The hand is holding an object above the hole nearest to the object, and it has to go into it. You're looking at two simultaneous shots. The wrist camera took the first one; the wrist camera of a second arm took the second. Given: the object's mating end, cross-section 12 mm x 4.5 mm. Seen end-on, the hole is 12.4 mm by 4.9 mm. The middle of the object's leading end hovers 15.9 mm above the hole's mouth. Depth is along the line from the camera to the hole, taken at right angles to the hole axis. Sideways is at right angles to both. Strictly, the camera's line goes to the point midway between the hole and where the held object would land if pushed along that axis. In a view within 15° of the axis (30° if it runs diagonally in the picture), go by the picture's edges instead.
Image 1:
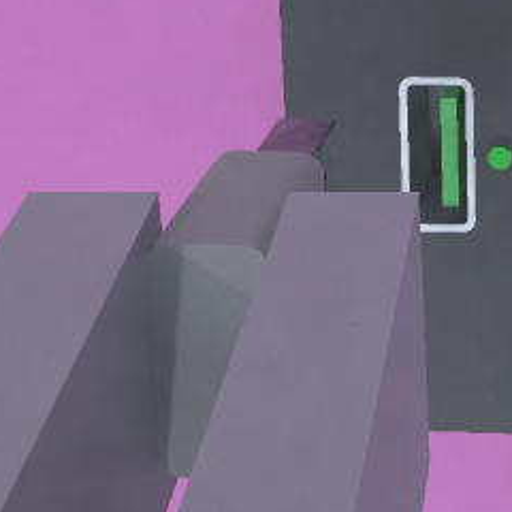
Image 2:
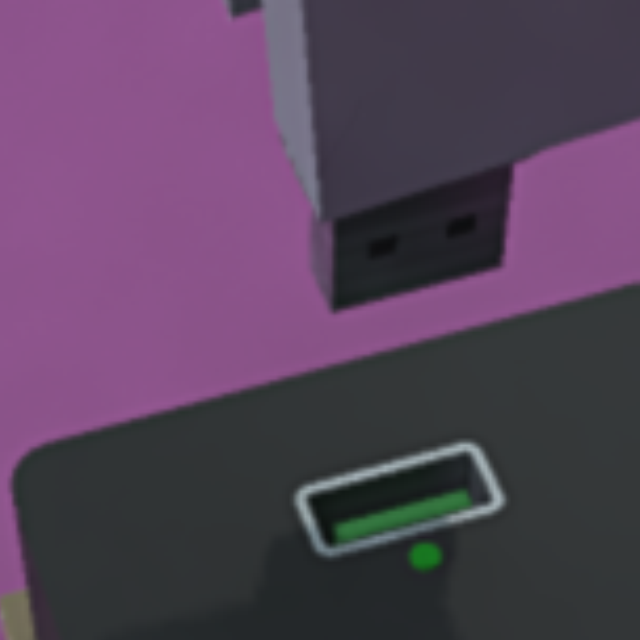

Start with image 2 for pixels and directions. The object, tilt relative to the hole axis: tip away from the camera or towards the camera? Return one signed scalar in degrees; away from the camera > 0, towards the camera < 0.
0.0

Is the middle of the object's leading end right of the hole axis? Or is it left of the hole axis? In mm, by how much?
left, 0.6 mm

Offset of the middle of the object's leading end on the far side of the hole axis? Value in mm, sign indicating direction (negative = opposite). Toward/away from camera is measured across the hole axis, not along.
7.7

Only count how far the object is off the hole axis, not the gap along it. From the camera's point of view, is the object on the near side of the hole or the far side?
The far side.

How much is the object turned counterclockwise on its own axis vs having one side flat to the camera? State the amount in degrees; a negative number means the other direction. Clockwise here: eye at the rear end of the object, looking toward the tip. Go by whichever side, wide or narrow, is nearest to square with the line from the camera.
22.9
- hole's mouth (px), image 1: [437, 155]
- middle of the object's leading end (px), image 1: [310, 193]
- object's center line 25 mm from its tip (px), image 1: [228, 335]
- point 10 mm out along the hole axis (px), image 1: [419, 198]
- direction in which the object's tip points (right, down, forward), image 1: [0.06, -0.29, 0.96]
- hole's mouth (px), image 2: [398, 499]
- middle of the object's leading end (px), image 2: [405, 268]
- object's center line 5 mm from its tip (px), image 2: [409, 218]
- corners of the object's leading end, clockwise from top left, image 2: [308, 266], [479, 220], [504, 269], [330, 316]
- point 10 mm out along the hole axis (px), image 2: [404, 414]
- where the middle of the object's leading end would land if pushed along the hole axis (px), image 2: [396, 410]
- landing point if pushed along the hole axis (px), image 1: [349, 125]
